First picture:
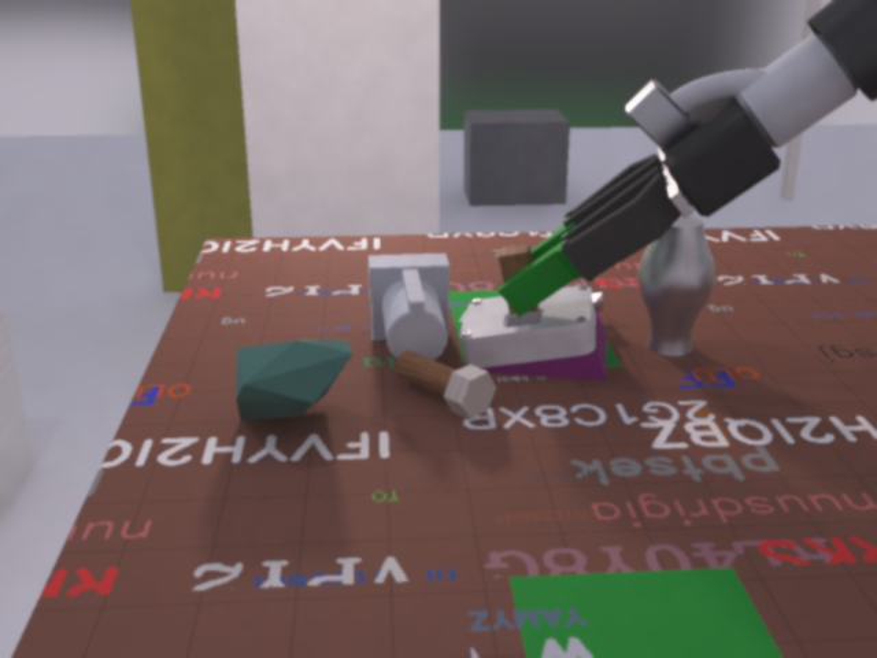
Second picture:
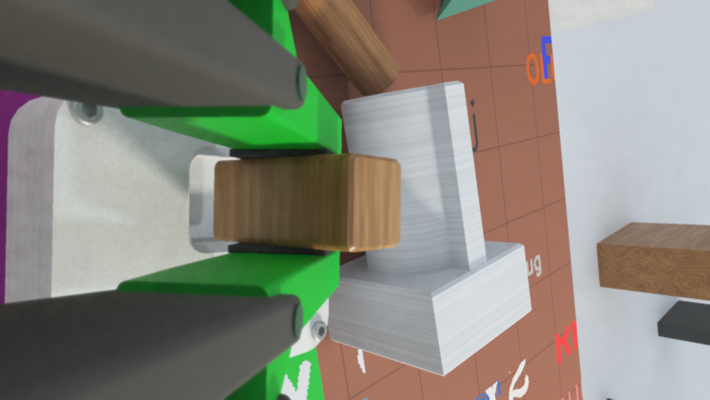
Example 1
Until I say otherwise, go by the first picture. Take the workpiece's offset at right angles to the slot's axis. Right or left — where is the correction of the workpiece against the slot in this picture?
Left

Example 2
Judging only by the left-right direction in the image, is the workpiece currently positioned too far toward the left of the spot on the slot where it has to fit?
No

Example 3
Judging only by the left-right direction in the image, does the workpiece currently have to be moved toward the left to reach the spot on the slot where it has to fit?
Yes
